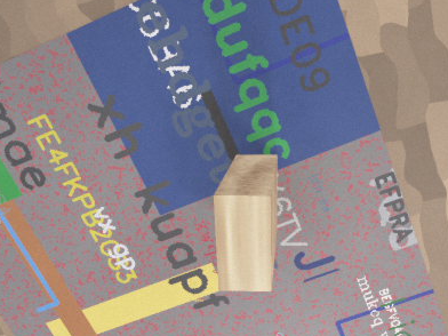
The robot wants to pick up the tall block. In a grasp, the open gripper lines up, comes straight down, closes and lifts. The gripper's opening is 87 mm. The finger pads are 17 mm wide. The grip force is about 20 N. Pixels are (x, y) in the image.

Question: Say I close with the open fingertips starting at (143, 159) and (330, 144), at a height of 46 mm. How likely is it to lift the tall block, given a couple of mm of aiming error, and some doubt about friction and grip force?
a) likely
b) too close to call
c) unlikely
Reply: c
